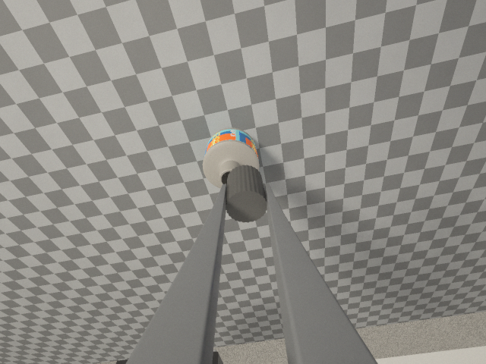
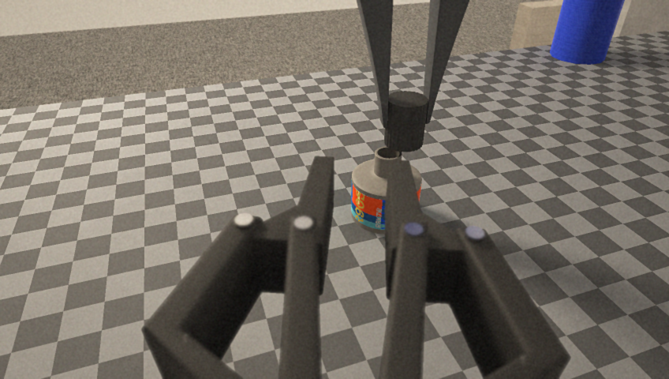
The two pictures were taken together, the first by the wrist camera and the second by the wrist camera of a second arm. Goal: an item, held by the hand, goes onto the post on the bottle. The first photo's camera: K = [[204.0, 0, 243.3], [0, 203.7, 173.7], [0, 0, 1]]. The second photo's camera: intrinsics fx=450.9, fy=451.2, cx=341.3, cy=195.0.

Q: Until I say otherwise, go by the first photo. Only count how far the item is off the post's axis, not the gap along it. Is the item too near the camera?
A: Yes
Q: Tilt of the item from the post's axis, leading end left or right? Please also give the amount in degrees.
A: 0.0 degrees
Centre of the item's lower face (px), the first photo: (244, 179)
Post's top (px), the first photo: (230, 179)
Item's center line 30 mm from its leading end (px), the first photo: (246, 206)
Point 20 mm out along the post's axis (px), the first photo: (230, 195)
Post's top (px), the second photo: (388, 152)
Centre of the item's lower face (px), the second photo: (403, 142)
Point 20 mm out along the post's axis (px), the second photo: (390, 125)
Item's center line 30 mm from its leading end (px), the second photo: (407, 100)
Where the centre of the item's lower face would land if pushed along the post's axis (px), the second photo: (402, 149)
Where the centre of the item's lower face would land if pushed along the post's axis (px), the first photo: (244, 175)
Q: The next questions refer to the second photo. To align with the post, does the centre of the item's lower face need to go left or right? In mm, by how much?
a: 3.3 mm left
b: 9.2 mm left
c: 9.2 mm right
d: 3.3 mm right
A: b
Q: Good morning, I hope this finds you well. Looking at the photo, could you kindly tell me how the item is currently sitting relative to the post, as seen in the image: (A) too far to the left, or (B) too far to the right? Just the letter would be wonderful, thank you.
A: B
